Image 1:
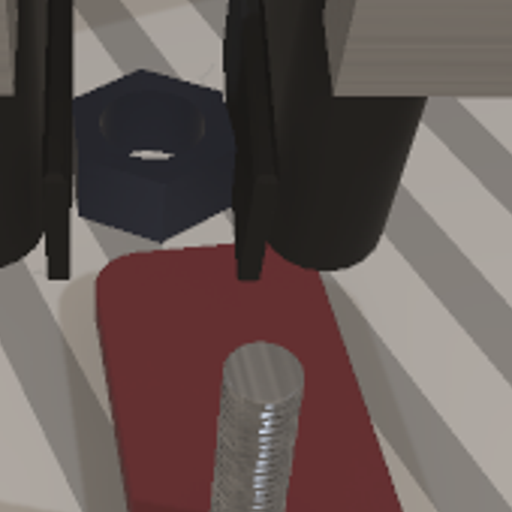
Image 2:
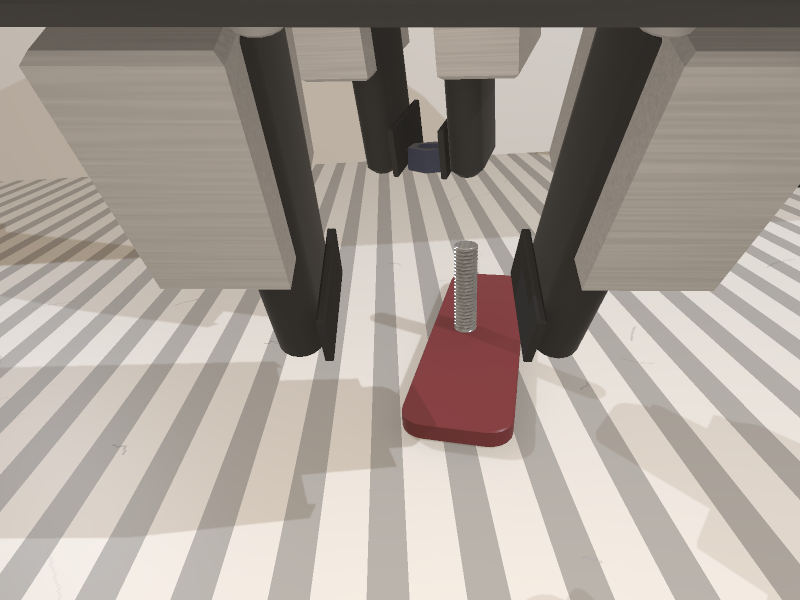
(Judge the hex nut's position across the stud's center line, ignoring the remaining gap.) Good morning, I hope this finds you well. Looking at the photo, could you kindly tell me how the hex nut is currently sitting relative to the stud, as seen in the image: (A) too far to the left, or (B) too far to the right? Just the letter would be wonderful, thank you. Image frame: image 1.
A
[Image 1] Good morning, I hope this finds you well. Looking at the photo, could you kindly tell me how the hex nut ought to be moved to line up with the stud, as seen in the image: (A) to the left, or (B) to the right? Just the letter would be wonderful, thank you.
B
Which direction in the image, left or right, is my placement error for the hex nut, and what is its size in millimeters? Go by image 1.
Left, 11.6 mm
